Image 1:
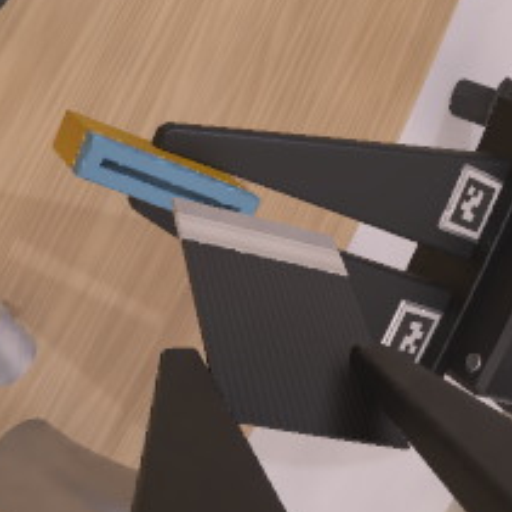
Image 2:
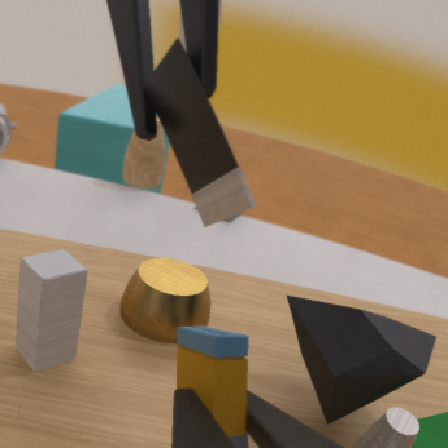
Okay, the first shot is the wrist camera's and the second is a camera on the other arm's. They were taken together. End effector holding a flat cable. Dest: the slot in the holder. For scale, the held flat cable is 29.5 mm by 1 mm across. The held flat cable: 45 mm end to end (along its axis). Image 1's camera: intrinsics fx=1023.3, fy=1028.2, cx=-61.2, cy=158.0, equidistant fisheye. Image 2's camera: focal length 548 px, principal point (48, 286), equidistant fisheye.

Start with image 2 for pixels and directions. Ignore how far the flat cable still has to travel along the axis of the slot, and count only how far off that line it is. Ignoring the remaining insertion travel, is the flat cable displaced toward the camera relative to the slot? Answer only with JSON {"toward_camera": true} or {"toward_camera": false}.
{"toward_camera": true}
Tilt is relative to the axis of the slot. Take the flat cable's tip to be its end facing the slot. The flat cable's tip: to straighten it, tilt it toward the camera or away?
Toward, by 7°.
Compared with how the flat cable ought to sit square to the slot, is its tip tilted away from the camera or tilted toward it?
Away from the camera
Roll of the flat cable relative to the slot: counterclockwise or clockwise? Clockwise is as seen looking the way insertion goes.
Counterclockwise
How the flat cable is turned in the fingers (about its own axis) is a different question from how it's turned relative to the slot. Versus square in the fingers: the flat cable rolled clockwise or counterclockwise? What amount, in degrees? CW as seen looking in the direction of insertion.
Clockwise, 15°
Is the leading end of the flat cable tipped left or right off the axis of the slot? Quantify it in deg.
Right, 20°
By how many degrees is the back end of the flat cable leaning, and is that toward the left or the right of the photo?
20°, toward the left.
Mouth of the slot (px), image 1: (172, 188)
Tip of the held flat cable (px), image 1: (254, 219)
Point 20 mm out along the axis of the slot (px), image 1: (209, 222)
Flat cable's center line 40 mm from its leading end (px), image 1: (311, 406)
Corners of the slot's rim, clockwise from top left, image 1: (103, 158), (240, 210), (237, 217), (100, 166)
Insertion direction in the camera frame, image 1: [-0.10, -0.25, 0.96]
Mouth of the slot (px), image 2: (209, 330)
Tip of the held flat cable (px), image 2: (228, 217)
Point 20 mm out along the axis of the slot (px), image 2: (208, 253)
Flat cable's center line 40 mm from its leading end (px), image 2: (167, 79)
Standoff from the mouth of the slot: 29.1 mm
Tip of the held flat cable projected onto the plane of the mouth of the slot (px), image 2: (229, 330)
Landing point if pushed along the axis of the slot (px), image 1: (195, 171)
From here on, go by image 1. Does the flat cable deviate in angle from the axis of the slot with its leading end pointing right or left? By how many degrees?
Right, 8°
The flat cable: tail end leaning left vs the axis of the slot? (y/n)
Yes
